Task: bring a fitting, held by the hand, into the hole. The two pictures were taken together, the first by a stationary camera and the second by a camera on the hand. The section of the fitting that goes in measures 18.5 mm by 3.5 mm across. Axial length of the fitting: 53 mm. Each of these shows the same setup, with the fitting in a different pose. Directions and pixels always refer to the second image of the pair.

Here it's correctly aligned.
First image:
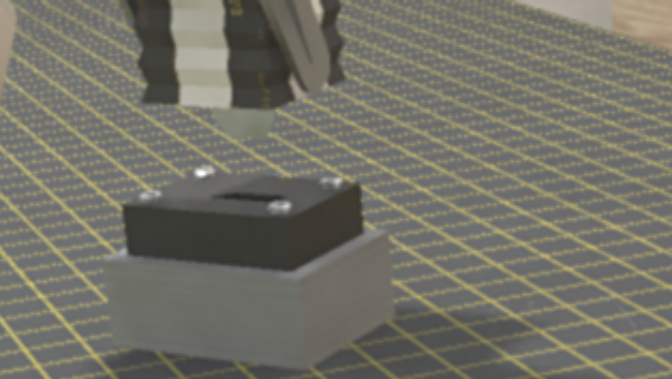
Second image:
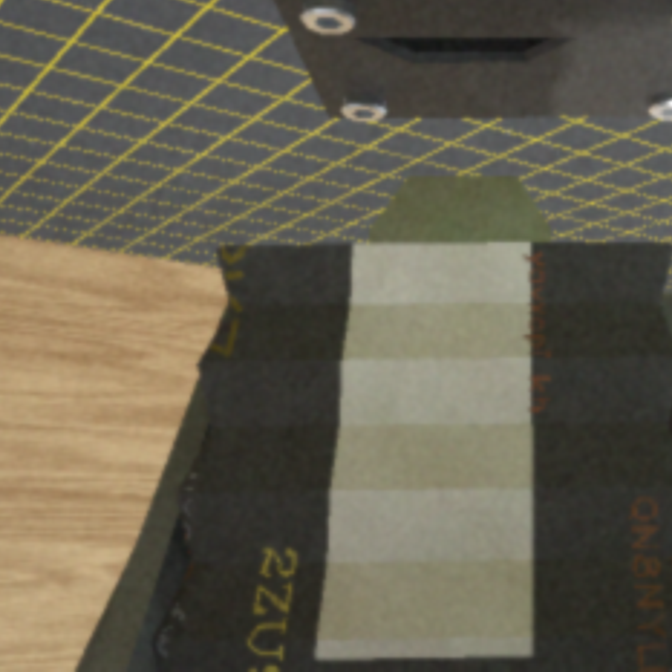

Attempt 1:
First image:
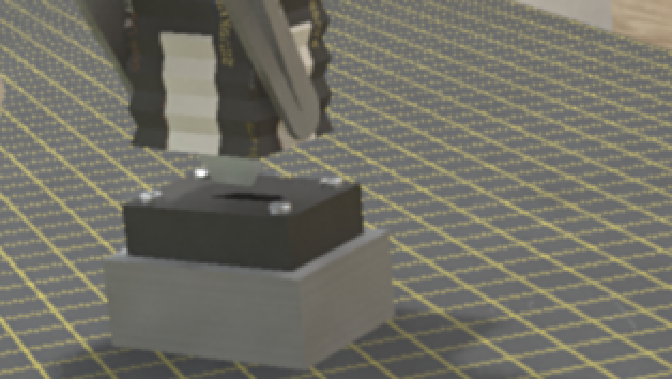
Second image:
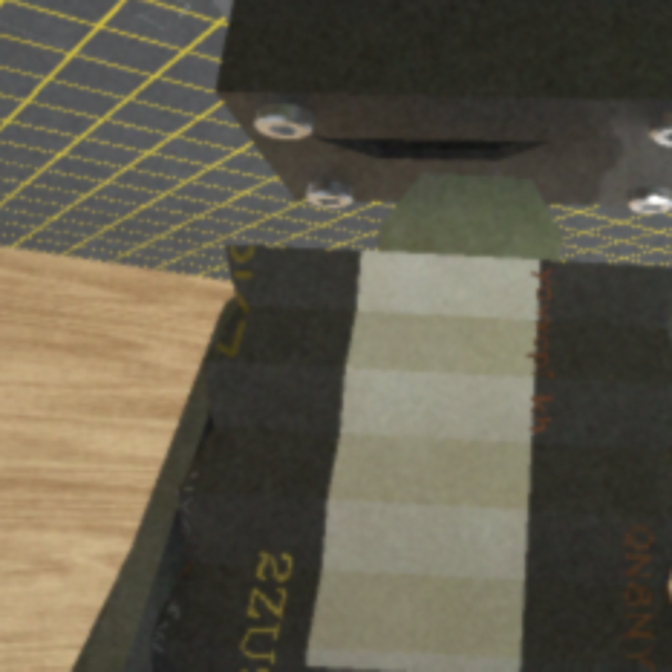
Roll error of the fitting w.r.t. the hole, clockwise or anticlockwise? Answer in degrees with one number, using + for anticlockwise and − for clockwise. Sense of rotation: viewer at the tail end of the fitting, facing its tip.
0

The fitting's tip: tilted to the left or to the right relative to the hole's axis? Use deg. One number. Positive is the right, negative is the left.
2

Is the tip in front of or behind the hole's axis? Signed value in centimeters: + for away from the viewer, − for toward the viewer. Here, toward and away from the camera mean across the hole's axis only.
-0.15

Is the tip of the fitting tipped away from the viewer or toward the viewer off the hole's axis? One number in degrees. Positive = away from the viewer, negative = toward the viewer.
-2
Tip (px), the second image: [476, 179]
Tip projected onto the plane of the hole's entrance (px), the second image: [478, 147]

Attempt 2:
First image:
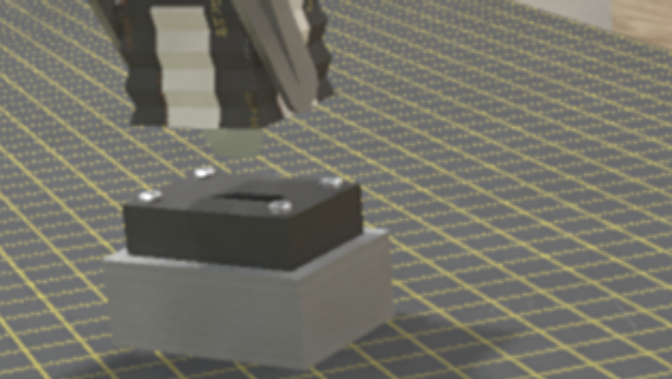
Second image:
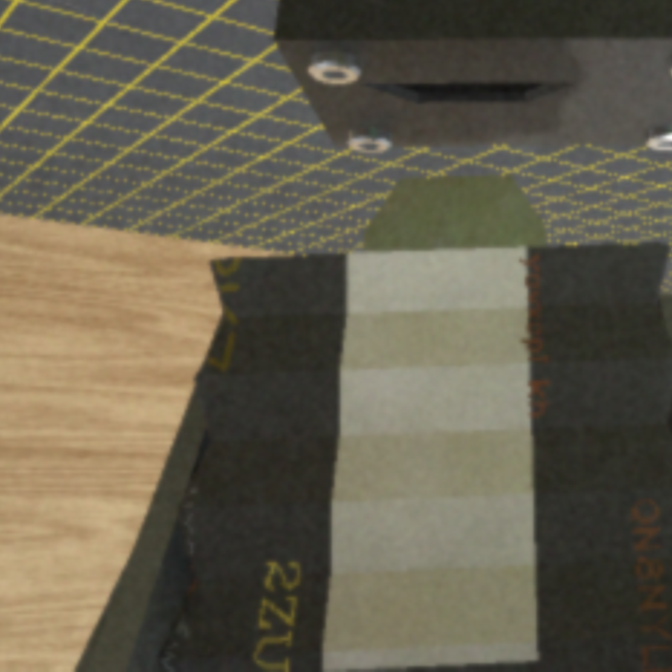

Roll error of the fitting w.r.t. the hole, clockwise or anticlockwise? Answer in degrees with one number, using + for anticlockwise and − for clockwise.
0

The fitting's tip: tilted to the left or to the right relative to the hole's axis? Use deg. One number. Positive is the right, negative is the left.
-1

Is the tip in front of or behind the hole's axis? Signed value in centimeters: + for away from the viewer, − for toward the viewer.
-0.60

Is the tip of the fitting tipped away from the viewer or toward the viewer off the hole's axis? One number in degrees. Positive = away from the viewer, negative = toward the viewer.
1
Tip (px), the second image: [456, 179]
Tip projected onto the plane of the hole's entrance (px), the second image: [460, 73]

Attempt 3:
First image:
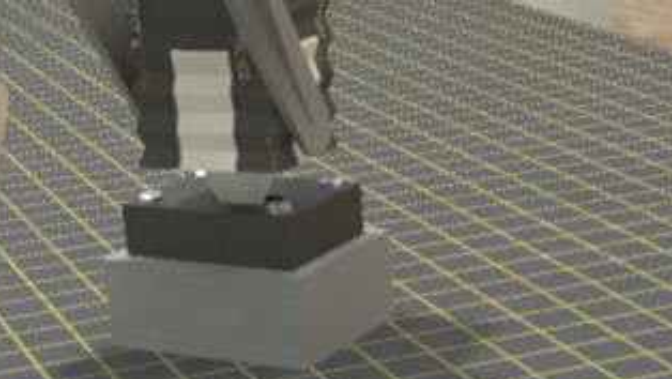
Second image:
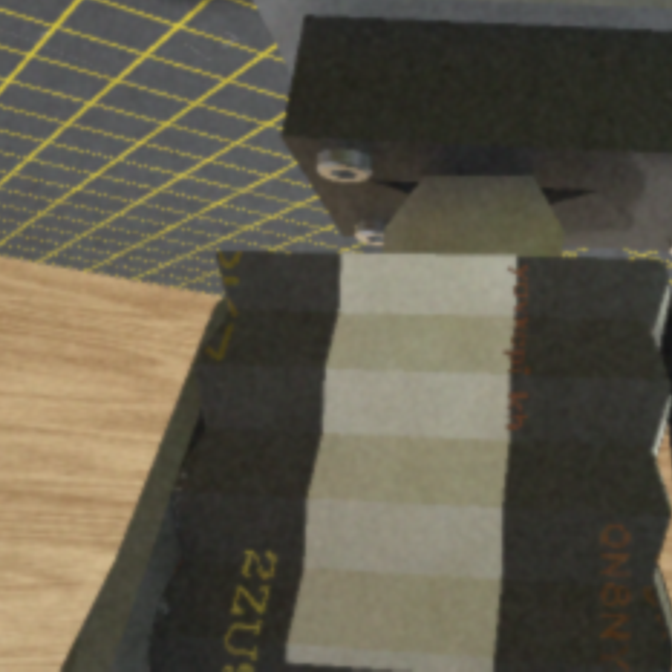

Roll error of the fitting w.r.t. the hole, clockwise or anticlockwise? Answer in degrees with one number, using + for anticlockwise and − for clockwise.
7

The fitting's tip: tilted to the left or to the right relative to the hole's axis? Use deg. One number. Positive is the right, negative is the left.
0

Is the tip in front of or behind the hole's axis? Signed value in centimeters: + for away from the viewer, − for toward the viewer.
-0.59

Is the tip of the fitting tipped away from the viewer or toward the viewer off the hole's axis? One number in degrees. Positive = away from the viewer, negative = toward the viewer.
-3
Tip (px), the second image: [480, 179]
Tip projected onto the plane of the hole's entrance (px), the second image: [480, 176]
